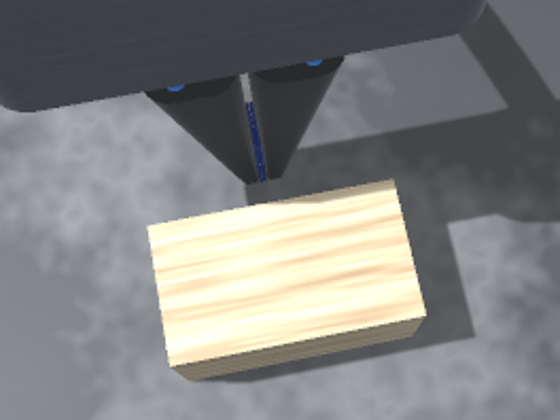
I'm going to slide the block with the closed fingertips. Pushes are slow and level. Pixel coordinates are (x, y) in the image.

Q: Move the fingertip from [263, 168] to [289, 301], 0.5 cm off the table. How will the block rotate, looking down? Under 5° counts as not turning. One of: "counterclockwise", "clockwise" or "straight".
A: straight
